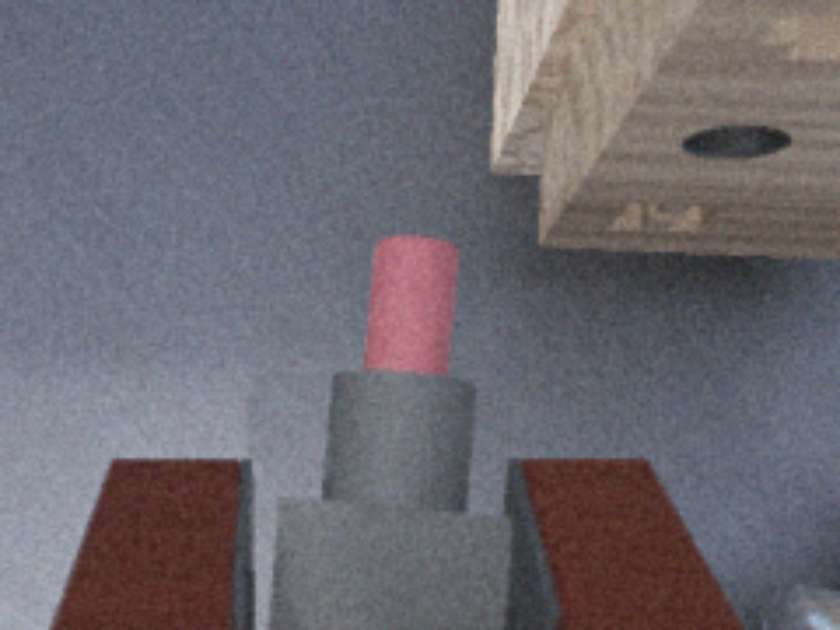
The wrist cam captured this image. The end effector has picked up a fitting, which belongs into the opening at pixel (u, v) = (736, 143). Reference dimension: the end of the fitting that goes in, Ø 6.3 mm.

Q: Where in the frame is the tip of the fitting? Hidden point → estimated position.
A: (417, 247)

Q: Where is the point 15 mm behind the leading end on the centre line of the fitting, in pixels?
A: (398, 450)

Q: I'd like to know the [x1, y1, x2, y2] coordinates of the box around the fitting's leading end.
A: [374, 235, 459, 258]

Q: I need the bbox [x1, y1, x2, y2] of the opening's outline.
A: [686, 126, 786, 158]

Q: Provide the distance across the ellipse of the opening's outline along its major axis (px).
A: 101 px

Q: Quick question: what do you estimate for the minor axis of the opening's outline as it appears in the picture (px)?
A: 31 px

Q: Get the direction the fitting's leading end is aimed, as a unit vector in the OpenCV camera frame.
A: [0.09, -1.00, -0.04]

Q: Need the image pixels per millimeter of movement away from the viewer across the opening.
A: 4.7

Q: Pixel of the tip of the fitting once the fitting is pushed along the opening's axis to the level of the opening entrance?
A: (422, 127)

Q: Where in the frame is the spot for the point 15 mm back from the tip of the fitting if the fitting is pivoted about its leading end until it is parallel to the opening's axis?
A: (408, 451)

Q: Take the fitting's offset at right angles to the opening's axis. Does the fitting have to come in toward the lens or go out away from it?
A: out

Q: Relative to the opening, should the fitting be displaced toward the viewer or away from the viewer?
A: Away from the viewer

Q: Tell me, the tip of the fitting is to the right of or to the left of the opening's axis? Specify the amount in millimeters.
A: Left, 22.8 mm

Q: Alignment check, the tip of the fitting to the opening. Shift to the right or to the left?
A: Right

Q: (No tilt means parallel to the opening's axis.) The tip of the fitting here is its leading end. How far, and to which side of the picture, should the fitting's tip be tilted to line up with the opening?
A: 3° to the left

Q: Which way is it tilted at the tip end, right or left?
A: right
